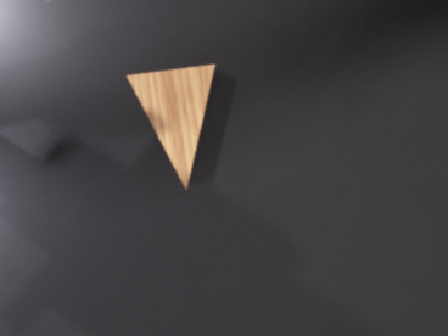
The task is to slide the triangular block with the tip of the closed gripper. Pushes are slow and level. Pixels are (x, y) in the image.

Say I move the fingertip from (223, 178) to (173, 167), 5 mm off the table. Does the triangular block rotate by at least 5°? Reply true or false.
true
